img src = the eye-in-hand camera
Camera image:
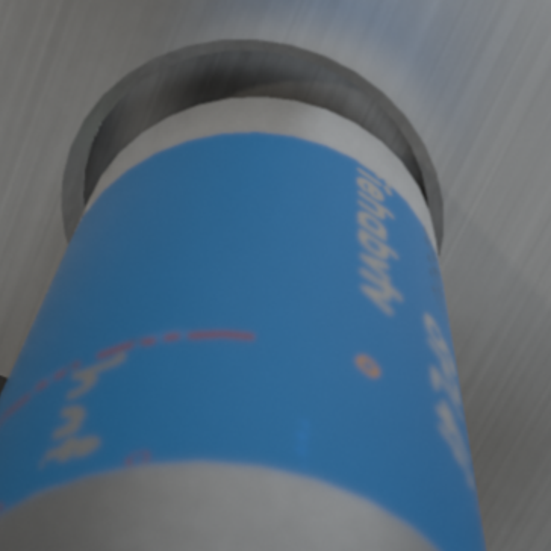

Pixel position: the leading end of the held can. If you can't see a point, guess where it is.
[260, 252]

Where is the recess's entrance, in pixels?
[251, 219]

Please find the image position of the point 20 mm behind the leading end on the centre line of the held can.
[247, 350]

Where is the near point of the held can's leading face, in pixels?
[303, 112]

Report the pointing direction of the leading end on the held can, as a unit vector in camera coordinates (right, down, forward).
[-0.05, -0.31, 0.95]

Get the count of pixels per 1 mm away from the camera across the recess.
6.8

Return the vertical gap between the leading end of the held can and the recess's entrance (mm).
6.3

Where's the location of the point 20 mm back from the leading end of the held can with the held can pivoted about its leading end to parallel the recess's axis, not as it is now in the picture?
[231, 350]

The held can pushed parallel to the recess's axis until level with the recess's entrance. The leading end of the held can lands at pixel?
[267, 227]

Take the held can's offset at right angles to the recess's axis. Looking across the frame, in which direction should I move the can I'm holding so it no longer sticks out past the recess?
To the left.

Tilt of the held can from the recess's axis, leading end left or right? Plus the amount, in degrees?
5° left

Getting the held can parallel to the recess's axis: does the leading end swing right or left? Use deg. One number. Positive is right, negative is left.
+5

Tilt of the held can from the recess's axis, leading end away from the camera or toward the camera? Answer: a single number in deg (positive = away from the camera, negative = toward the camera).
+2

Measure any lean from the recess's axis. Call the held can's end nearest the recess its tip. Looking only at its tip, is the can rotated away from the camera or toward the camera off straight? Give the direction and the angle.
Away from the camera, 2°

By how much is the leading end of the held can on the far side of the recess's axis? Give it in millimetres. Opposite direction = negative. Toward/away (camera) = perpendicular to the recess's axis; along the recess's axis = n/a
+0.4
